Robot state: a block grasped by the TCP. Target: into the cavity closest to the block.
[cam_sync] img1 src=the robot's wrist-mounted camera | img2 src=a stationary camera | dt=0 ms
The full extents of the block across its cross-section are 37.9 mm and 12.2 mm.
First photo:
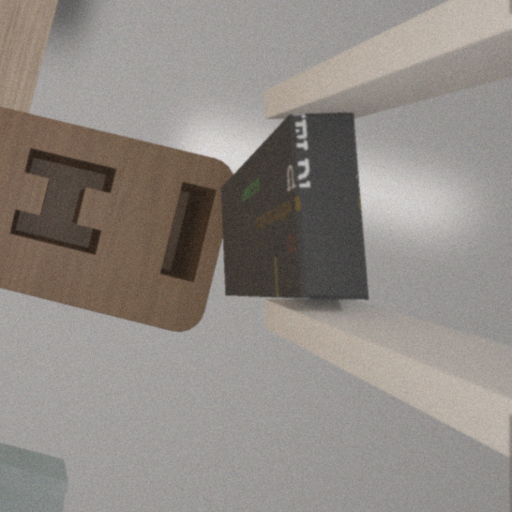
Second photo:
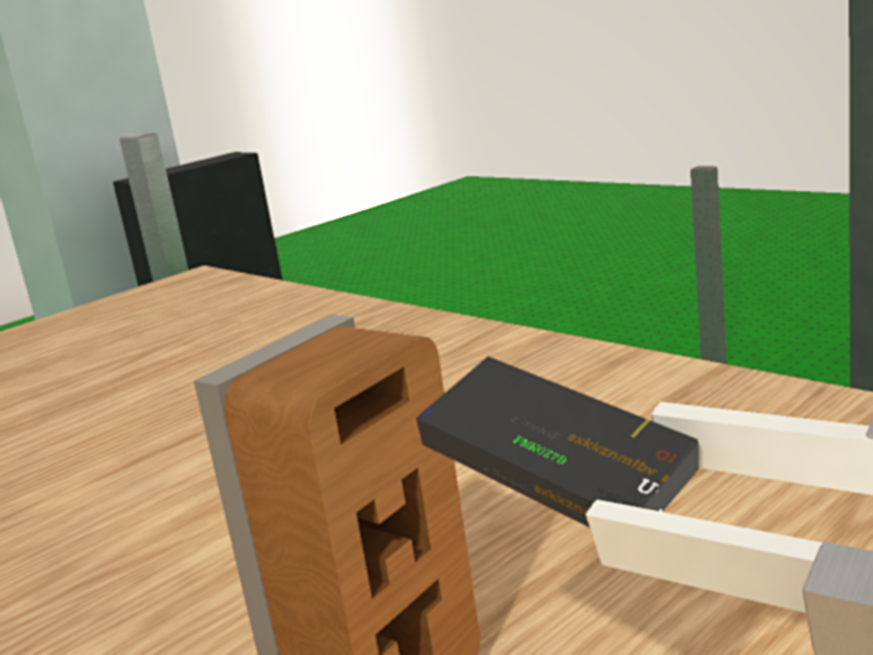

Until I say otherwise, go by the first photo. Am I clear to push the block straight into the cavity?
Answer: Not yet. Swing the block's tail end 7 degrees down in the image and 9 degrees farther from the camera, pivoting on its leading end. Twist it 14 degrees clockwise, as seen from its tail end. Shift the block 8 mm closer to the camera. Then slide it straight in.
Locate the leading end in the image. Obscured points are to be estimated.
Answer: (240, 241)
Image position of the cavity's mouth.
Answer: (188, 232)
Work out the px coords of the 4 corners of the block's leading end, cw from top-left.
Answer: (222, 190), (254, 189), (259, 293), (227, 293)
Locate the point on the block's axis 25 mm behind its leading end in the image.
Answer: (258, 233)
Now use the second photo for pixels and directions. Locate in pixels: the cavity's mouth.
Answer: (373, 404)
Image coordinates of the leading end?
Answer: (454, 398)
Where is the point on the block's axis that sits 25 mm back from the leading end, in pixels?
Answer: (510, 423)
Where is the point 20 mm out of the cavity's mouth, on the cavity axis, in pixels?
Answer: (415, 412)
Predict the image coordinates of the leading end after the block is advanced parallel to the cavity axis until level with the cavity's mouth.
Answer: (369, 384)
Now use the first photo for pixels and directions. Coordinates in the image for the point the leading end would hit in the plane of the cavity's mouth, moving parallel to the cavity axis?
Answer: (207, 235)
